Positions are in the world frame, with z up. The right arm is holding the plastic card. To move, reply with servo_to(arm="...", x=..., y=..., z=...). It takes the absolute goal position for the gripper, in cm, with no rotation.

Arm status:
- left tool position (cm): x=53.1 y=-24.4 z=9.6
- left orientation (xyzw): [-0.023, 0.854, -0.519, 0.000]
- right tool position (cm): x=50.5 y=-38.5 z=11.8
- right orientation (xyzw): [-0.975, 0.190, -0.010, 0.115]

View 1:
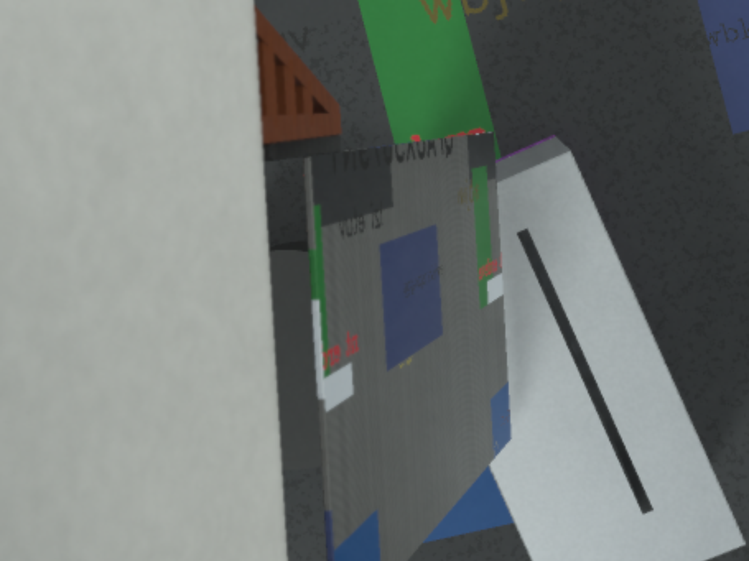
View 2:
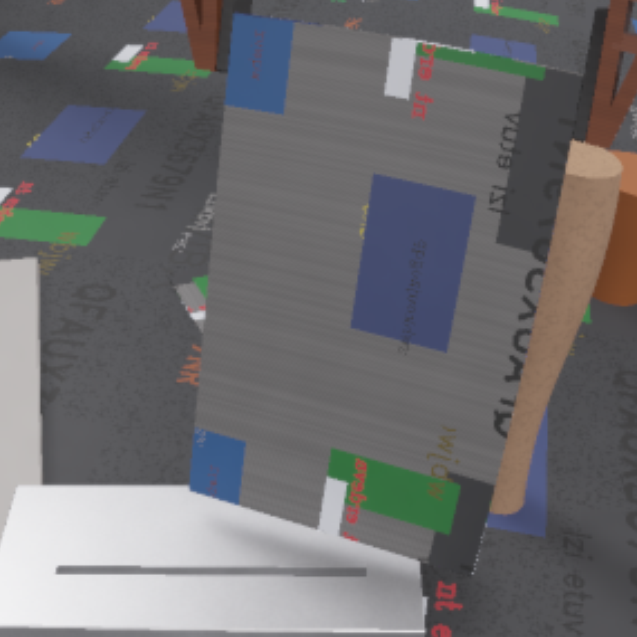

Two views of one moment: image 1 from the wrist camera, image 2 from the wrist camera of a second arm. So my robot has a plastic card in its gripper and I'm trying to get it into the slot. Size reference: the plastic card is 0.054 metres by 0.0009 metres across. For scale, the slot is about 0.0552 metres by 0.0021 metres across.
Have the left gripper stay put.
servo_to(arm="left", x=53.1, y=-24.4, z=9.6)
